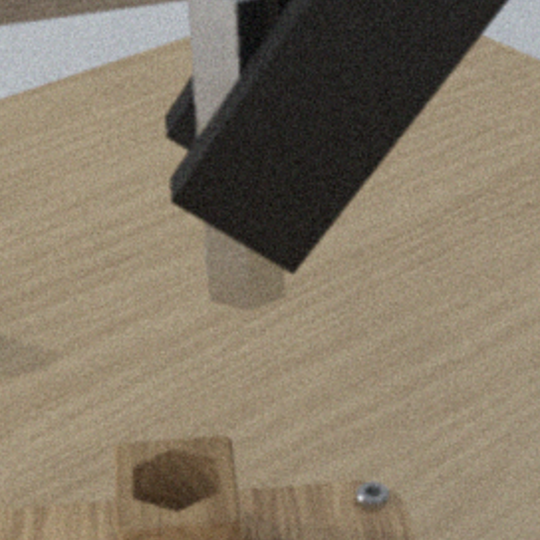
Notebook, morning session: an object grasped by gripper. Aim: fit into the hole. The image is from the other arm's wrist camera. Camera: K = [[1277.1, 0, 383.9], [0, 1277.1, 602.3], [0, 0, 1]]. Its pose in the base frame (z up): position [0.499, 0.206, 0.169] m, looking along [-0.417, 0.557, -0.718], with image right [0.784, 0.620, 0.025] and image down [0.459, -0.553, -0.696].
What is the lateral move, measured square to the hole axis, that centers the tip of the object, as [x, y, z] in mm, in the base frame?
[4.6, -22.2, 0.0]

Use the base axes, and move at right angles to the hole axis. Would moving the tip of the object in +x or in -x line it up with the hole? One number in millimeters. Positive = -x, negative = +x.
-4.6

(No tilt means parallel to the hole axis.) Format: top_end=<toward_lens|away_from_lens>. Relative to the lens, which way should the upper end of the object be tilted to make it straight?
top_end=toward_lens

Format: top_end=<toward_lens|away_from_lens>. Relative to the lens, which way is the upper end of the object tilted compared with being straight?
top_end=away_from_lens

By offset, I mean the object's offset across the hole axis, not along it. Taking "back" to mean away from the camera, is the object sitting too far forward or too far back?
too far back

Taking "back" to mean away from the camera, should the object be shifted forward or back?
forward

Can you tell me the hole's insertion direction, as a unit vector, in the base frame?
[0.00, 0.00, -1.00]

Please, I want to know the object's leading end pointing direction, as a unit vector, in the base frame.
[0.02, -0.04, -1.00]

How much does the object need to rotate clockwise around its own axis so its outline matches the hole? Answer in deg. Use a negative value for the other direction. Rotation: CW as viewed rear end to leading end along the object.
0
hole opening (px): (175, 479)
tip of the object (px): (245, 289)
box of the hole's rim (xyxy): [131, 449, 219, 510]
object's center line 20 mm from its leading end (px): (239, 163)
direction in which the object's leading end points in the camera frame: [-0.03, 0.72, 0.69]

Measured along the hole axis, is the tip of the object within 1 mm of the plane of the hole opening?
no
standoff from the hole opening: 20.5 mm
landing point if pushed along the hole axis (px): (252, 399)
